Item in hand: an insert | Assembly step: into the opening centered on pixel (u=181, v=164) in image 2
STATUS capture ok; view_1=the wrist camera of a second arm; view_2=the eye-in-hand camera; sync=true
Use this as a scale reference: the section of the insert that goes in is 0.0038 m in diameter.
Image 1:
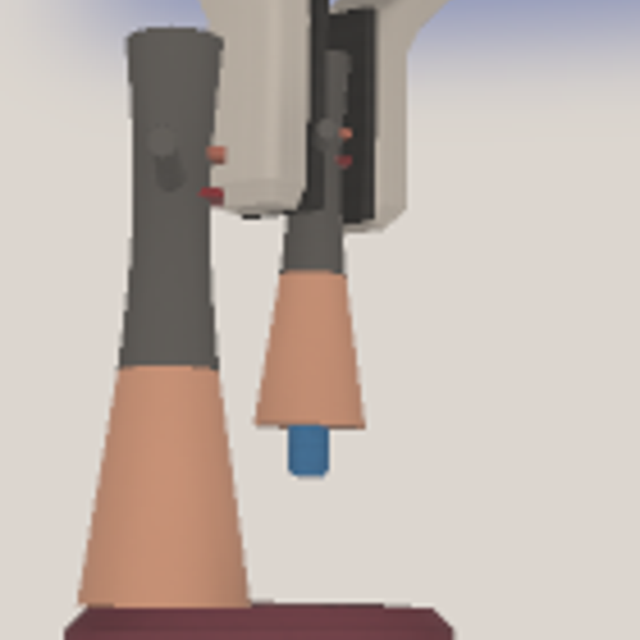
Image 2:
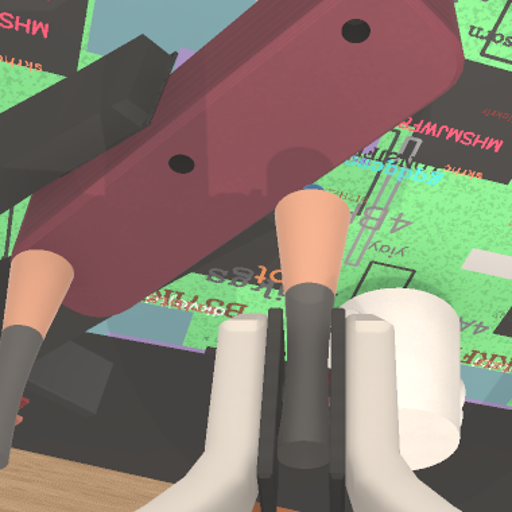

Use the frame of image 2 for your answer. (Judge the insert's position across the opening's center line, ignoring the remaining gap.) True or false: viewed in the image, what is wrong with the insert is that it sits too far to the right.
True

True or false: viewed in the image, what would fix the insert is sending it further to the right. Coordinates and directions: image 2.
False

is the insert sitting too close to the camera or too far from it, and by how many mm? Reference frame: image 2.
too close to the camera, 7.7 mm

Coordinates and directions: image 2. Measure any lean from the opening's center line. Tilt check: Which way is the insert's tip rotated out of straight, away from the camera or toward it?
The tip is rotated 3° toward the camera.
